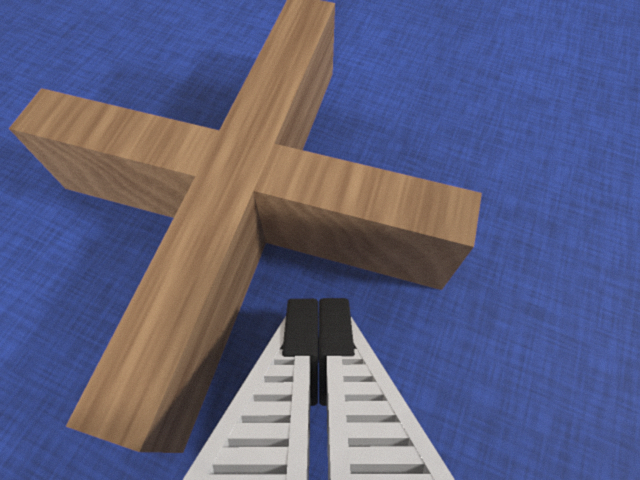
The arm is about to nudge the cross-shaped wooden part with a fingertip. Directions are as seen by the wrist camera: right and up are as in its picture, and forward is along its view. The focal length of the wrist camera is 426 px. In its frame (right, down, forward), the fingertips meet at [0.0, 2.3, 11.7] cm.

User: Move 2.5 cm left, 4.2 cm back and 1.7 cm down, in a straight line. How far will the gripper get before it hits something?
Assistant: All the way

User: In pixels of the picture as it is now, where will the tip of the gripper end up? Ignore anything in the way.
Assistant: [174, 465]

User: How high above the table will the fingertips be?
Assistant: 3.9 cm
